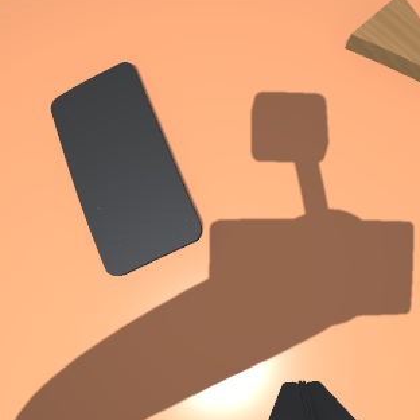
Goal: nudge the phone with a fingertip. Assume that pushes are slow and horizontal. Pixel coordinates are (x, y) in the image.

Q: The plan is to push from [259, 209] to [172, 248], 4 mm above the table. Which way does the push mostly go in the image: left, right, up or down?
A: left

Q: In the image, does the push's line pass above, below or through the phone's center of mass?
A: Below it

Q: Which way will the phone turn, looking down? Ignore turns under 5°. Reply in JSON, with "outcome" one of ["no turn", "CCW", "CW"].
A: {"outcome": "CW"}
